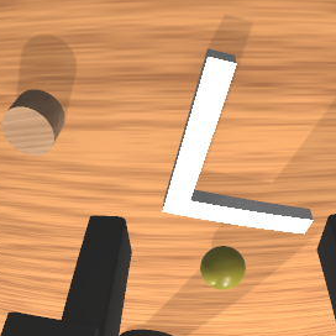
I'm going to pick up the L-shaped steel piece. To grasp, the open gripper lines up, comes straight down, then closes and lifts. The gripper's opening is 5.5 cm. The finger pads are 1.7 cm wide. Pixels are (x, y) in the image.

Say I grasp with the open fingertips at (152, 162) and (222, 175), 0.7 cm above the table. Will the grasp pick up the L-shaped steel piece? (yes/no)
yes
